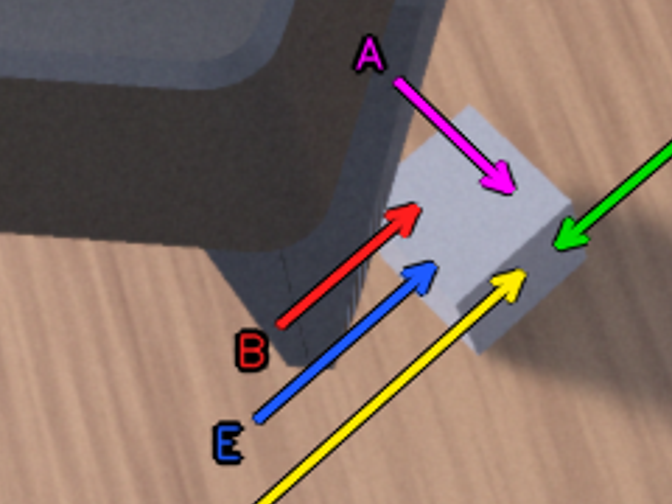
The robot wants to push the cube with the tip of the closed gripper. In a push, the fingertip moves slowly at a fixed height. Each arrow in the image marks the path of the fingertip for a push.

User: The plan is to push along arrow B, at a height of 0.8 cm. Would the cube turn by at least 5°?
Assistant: Yes.
